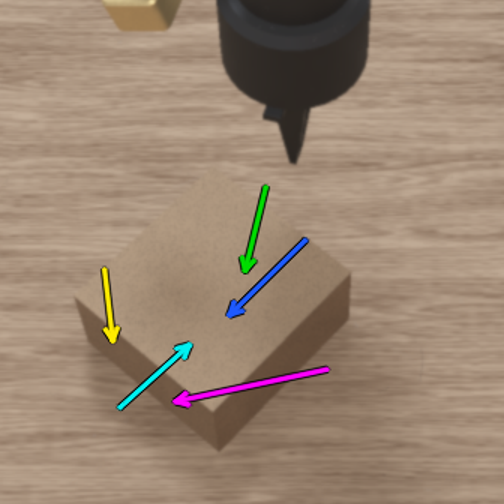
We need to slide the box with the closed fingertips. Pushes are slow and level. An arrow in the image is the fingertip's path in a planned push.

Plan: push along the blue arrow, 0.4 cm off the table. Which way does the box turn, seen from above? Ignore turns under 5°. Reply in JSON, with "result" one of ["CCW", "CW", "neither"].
{"result": "neither"}
